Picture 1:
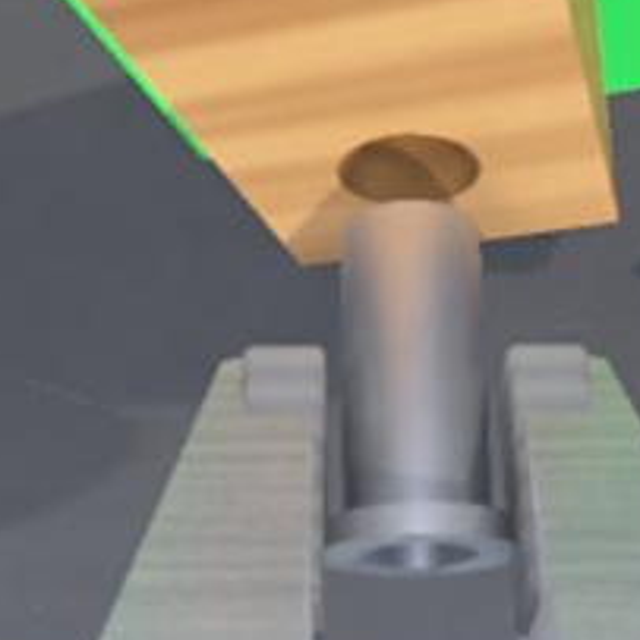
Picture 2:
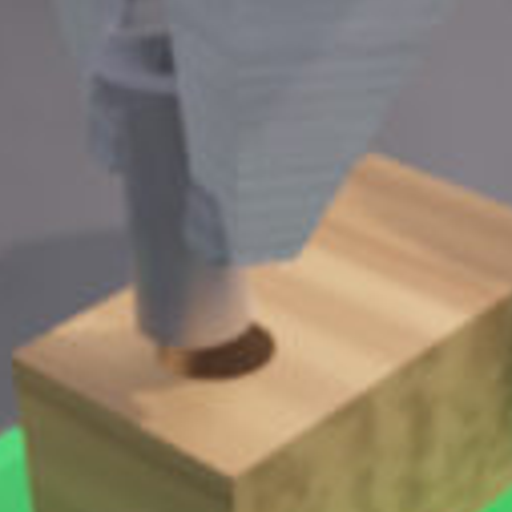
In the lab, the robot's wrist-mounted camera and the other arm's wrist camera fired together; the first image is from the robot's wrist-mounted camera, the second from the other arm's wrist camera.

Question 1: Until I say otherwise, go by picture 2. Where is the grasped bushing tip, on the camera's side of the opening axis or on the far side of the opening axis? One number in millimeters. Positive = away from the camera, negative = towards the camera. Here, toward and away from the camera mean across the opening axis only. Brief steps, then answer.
Picture 2: tip at [193, 316], opening at [216, 347]
Picture 1: tip at [410, 233], opening at [409, 171]
Let g be the gap along the axis, d the offset away from picture 2's camera, and s the offset to the right in picture 2
s ≈ -1.9 mm
In picture 2 it looks 2.9 mm out along the axis: 0.83 g + 0.55 d = 2.9
In picture 1 it looks 0.0 mm across the axis (right is positive): -0.87 d + 0.49 s = 0.0
Solving: g = 4.2 mm, d = -1.1 mm
=> -1.1
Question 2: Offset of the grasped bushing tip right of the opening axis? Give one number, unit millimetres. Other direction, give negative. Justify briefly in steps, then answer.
Tip at [193, 316], opening at [216, 347]
Gap along the axis ≈ 4.2 mm
Pushed straight in, it lands at [195, 354]
Its miss has a component of 21.1 px left
Scale that way ≈ 10.95 px/mm
Offset = 21.1 / 10.95 = 1.9 mm
=> -1.9
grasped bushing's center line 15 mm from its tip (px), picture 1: [415, 417]
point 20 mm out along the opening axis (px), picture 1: [415, 419]
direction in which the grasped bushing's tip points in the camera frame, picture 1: [-0.03, -0.92, 0.38]
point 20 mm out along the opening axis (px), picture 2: [206, 149]
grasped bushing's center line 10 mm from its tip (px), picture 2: [187, 217]
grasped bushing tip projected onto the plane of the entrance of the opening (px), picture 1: [409, 186]
